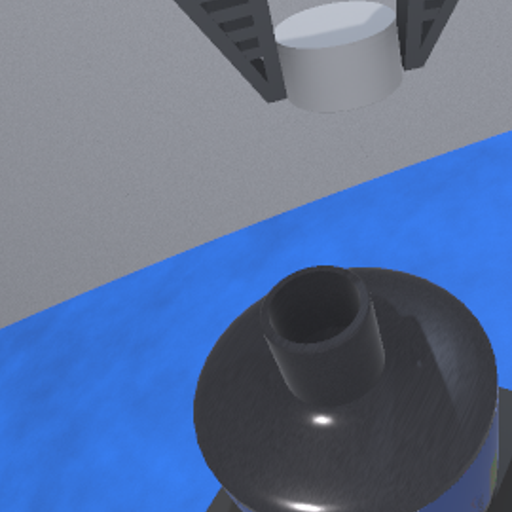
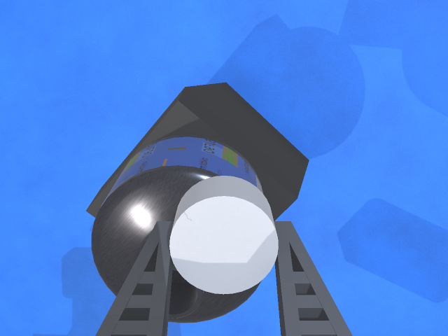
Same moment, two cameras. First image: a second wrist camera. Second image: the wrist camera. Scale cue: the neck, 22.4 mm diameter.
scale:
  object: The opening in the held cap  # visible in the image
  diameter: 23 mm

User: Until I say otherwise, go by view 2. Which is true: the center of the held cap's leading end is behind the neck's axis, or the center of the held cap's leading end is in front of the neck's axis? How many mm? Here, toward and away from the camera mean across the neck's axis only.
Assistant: In front, 42.4 mm
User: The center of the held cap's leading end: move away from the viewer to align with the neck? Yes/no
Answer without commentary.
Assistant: Yes
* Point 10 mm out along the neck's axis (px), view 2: [166, 311]
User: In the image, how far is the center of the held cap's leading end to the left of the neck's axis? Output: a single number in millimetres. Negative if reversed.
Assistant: -12.3
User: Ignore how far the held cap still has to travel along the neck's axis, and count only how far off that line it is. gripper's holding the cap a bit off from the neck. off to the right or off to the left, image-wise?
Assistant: to the right
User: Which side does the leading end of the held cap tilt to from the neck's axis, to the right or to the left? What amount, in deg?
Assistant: Left, 1.2°
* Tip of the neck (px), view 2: [170, 292]
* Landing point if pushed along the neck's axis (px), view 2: [226, 186]
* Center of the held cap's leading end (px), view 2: [223, 221]
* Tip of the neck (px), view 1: [314, 305]
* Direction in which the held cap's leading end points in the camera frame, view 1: [0.12, 0.72, 0.69]
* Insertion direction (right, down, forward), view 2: [0.03, -0.37, 0.93]
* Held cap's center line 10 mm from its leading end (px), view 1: [337, 43]
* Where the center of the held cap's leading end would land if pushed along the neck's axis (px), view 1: [360, 163]
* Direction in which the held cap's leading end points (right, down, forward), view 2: [0.00, -0.31, 0.95]
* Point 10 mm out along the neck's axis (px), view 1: [302, 271]
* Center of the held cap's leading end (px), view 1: [344, 84]
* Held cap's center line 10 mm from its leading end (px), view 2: [223, 237]
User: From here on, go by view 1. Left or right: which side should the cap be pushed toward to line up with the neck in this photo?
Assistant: left
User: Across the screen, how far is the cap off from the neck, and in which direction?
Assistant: 17.3 mm to the right
